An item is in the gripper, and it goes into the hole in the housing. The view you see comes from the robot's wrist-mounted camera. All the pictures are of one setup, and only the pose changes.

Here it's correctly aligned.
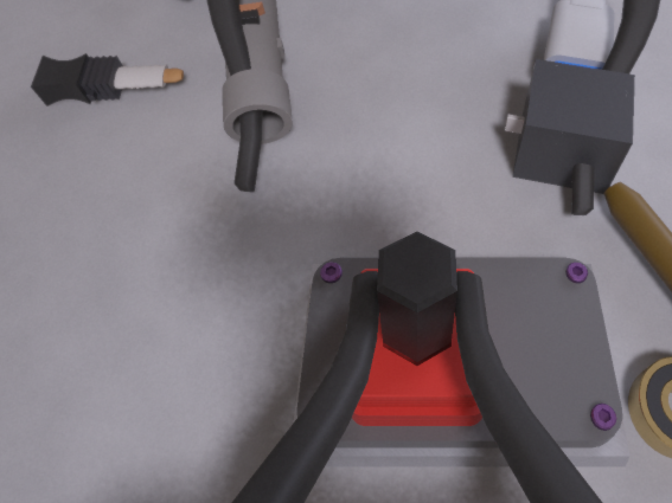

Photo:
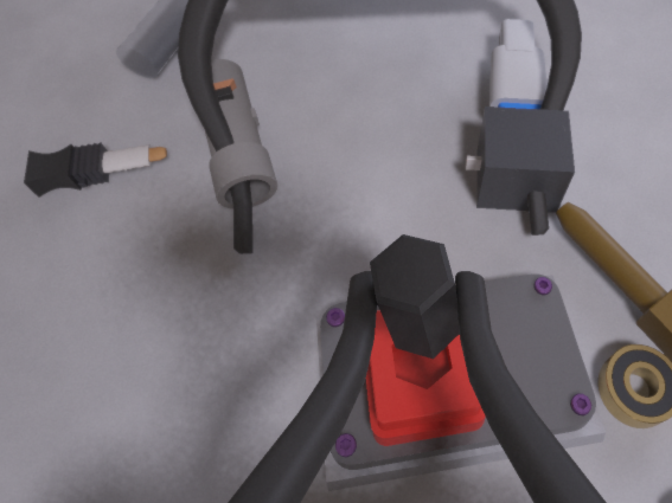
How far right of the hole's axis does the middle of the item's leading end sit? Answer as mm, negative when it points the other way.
0.8
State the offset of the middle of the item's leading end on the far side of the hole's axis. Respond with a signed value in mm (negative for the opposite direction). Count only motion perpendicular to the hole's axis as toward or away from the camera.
-4.1
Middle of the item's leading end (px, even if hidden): (425, 323)
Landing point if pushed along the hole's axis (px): (423, 370)
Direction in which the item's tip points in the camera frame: [0.11, 0.59, 0.80]

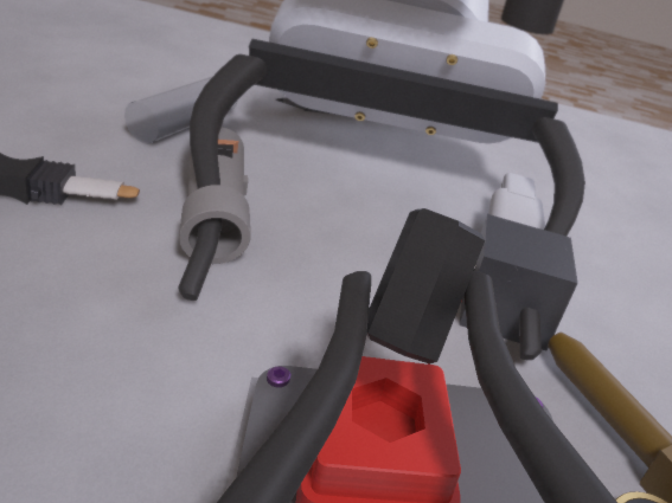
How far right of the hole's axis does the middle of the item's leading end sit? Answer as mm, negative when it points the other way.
-1.7
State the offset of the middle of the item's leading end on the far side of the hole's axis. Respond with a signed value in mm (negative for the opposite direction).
-0.4
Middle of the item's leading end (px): (396, 348)
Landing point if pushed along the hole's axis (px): (380, 407)
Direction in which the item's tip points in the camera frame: [-0.39, 0.90, -0.20]

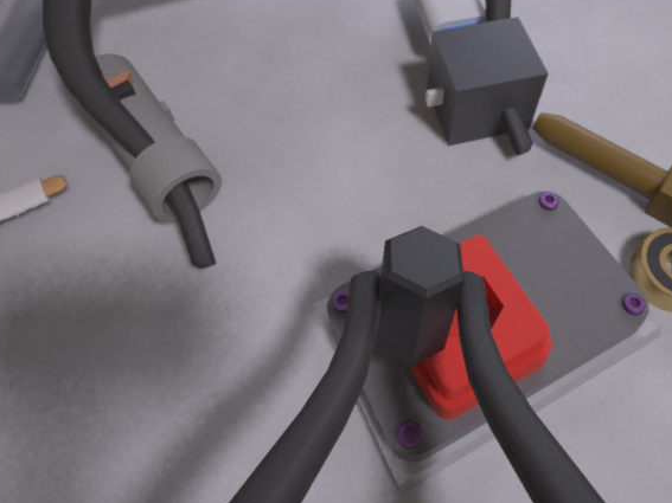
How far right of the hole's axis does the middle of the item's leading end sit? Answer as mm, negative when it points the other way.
-14.0
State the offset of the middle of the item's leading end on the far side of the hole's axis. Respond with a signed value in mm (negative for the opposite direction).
-9.8
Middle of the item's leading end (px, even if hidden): (408, 333)
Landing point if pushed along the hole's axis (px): (408, 337)
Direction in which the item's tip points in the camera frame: [-0.12, 0.74, 0.67]

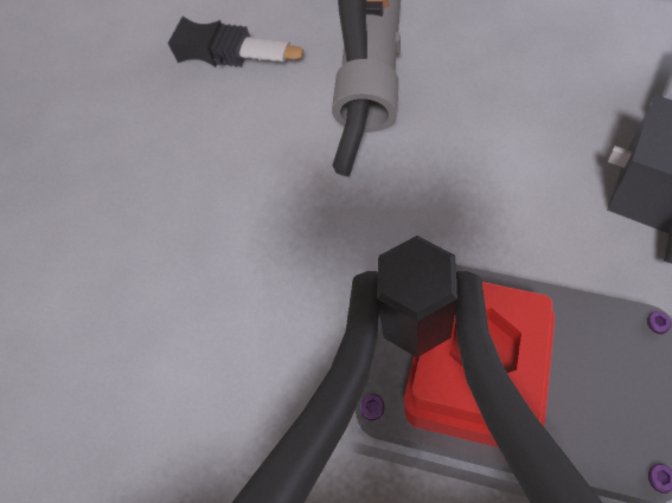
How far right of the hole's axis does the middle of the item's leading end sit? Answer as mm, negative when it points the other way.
-17.6
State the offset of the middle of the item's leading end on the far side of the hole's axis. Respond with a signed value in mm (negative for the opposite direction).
2.5
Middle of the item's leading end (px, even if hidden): (417, 320)
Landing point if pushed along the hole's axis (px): (417, 324)
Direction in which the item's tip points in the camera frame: [0.00, 0.55, 0.84]

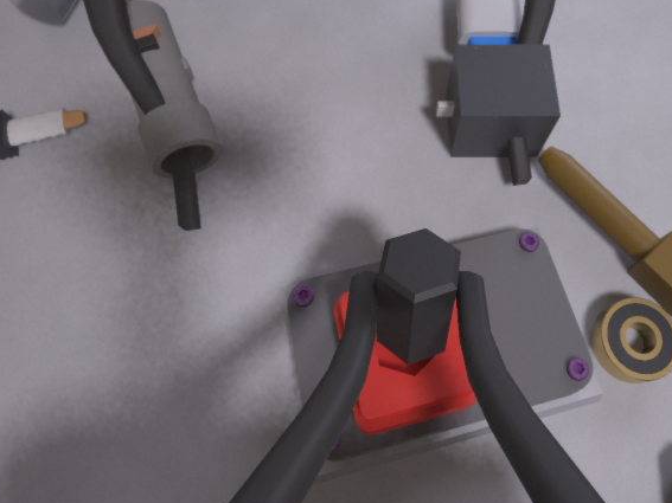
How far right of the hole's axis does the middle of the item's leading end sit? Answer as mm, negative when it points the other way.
1.5
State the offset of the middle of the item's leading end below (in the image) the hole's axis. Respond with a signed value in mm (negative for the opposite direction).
1.1
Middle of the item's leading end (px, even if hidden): (413, 330)
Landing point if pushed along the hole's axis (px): (411, 343)
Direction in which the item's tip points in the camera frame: [-0.06, 0.69, 0.72]
